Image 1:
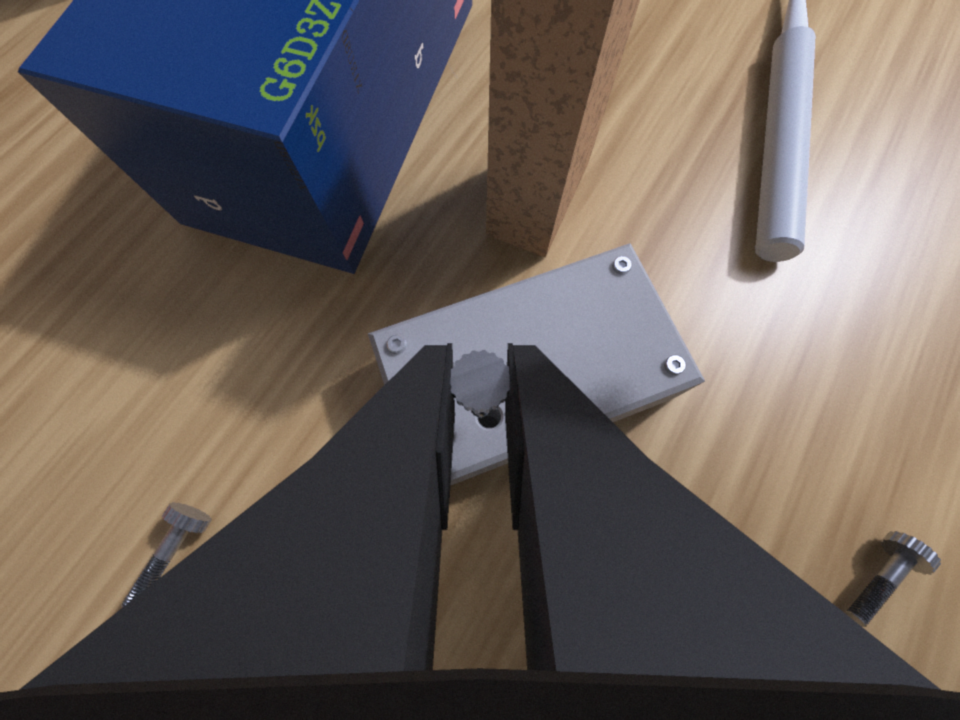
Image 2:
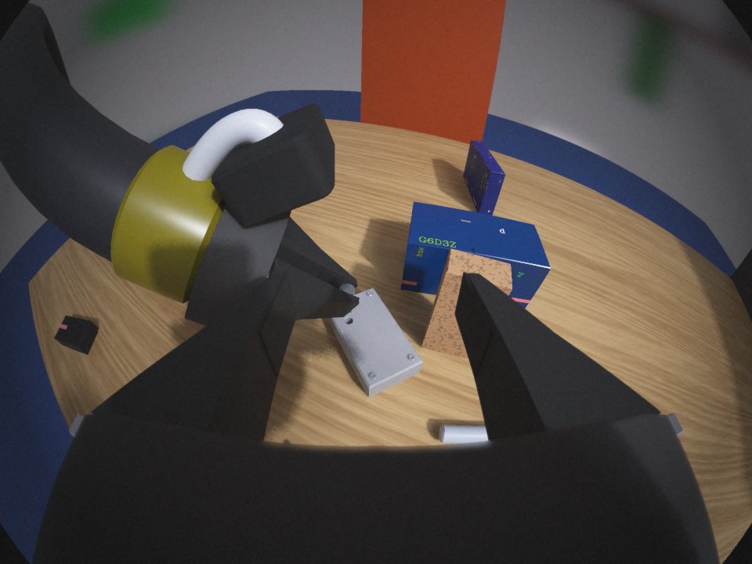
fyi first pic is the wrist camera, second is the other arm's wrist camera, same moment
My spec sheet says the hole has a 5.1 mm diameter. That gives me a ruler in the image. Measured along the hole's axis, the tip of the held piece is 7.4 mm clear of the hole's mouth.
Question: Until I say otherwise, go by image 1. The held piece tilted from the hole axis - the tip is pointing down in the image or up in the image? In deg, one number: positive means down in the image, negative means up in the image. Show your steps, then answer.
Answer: Tip at (480, 407)
20 mm back along its center line: (480, 382)
If it were straight, that would be at (480, 382)
The difference has a component of 0.1 px up in the image
At about 6.2 px/mm, that's 0.1 / 6.2 = 0.0 mm
Its tail end leans asin(0.0 / 20) = 0° that way
Answer: 0
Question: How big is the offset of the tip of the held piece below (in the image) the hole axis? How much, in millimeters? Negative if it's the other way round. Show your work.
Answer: Tip at (480, 407), hole at (489, 416)
Gap along the axis ≈ 7.4 mm
Pushed straight in, it lands at (480, 414)
Its miss has a component of 1.4 px up in the image
Scale that way ≈ 4.65 px/mm
Offset = 1.4 / 4.65 = 0.3 mm
Answer: -0.3
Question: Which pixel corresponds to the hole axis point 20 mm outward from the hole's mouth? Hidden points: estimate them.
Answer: (491, 394)
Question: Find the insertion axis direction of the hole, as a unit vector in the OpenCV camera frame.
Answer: [0.00, 0.30, 0.95]
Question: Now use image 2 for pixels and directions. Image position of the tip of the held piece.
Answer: (348, 311)
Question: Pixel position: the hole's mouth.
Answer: (348, 320)
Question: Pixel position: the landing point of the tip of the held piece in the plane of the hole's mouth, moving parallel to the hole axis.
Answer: (349, 317)
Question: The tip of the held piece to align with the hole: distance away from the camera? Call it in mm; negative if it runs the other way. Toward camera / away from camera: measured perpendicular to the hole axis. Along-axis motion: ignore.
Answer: -1.9
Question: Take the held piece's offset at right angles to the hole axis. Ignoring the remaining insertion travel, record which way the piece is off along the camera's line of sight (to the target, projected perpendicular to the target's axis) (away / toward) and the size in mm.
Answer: Away, 1.9 mm
